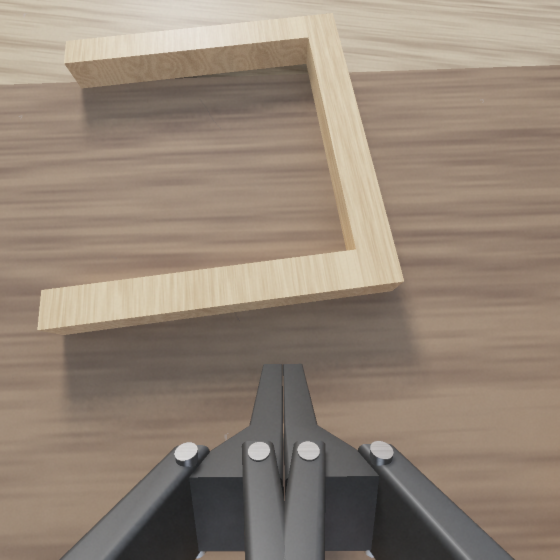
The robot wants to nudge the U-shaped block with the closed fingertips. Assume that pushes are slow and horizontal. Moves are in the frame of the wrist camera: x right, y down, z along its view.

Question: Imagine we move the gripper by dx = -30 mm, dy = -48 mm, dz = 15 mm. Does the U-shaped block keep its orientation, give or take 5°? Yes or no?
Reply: No

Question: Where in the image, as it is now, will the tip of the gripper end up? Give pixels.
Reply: (205, 251)

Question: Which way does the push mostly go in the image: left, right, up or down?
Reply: up

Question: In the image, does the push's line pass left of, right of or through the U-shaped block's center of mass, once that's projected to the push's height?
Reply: Left of it
